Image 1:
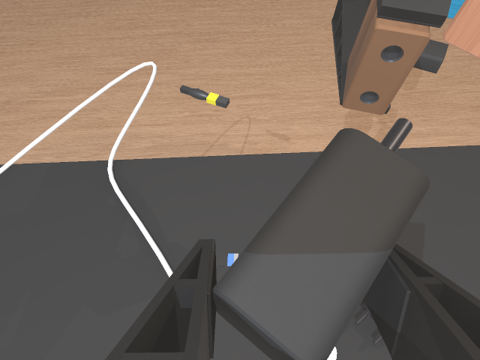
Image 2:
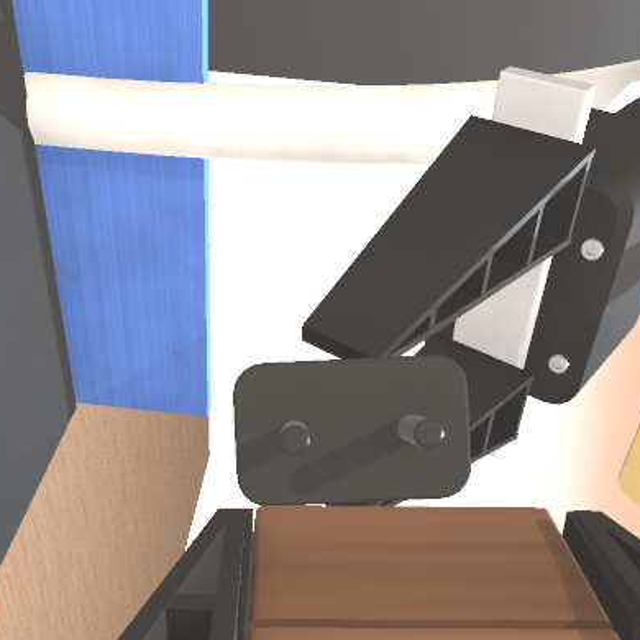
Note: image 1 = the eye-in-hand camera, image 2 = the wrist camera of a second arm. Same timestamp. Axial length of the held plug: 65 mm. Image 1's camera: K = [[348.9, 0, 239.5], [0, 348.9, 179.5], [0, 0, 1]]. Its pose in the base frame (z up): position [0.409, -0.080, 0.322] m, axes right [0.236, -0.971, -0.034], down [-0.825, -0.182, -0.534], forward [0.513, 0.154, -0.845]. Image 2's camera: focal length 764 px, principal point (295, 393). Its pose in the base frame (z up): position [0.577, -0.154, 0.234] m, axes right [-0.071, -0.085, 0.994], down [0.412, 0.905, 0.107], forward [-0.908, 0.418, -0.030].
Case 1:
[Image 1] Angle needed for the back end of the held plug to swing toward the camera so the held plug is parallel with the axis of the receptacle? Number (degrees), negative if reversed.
-9
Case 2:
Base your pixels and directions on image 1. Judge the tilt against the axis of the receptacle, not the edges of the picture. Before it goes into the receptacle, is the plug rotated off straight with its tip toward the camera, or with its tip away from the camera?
It's rotated with its tip away from the camera.
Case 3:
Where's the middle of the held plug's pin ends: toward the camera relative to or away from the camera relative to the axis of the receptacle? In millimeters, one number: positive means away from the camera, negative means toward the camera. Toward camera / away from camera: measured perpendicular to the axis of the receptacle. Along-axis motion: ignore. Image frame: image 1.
3.9
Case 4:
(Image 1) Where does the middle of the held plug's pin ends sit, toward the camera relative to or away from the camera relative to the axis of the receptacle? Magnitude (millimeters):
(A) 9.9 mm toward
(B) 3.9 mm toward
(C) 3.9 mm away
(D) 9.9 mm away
C
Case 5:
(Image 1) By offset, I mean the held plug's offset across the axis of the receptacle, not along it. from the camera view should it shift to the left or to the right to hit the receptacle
to the left
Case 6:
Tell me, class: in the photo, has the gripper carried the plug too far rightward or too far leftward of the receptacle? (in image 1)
It has carried it too far rightward.
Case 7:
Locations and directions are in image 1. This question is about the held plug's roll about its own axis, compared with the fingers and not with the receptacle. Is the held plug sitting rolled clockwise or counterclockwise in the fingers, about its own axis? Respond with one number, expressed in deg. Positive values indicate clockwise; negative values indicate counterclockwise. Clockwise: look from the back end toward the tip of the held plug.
4
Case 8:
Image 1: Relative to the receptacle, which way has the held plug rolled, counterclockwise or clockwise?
Clockwise
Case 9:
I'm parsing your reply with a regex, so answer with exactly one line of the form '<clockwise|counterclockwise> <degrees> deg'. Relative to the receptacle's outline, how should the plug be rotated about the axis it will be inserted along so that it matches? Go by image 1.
counterclockwise 4 deg
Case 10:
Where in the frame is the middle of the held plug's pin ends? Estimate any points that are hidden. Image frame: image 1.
(388, 142)
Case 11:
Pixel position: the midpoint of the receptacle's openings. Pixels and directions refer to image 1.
(379, 77)
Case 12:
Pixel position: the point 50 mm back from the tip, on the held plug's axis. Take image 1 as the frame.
(291, 279)
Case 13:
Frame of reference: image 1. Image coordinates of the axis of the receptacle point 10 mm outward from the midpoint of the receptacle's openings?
(377, 102)
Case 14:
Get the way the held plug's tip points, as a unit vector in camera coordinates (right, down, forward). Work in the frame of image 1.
[0.62, -0.69, 0.37]
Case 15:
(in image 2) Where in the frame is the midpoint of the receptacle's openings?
(398, 559)
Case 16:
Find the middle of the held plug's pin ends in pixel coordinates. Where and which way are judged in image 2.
(362, 437)
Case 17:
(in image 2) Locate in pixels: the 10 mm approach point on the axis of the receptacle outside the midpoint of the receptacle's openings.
(388, 512)
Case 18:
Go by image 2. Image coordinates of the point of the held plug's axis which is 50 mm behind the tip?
(340, 423)
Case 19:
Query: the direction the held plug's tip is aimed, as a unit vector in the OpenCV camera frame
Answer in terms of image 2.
[0.00, 0.00, -1.00]
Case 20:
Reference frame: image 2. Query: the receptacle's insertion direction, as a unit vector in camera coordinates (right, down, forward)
[0.01, 0.42, -0.91]
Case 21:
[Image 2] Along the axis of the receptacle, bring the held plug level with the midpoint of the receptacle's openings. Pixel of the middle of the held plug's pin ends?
(379, 525)
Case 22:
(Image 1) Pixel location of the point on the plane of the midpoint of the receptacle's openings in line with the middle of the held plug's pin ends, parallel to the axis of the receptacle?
(391, 86)
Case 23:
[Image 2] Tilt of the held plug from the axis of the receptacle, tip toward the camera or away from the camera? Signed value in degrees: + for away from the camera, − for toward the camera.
-24
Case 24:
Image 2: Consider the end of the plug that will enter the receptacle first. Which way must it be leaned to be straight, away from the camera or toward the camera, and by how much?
Away from the camera, 24°
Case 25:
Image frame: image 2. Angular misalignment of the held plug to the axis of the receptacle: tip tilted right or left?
Right
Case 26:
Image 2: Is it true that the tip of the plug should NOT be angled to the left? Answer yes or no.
no
